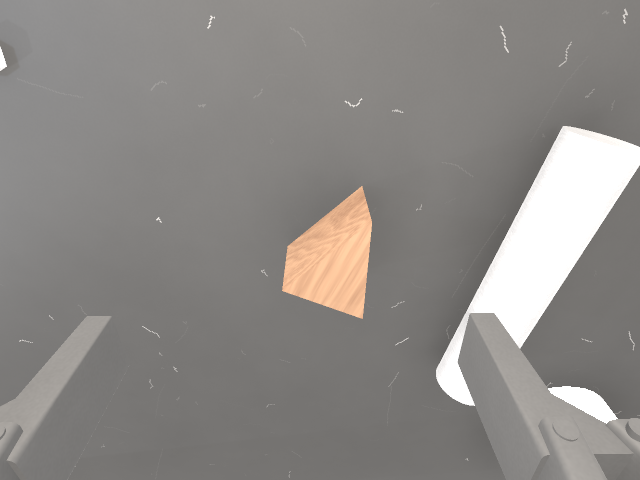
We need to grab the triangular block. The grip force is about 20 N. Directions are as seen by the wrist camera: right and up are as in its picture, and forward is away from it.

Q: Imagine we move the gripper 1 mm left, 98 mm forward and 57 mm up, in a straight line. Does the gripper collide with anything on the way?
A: Yes.

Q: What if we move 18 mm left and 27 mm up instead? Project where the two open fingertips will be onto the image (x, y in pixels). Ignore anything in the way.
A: (61, 251) and (404, 249)

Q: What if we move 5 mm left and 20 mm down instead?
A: (103, 409) and (445, 406)

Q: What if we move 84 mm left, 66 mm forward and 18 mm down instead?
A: (15, 342) and (233, 340)
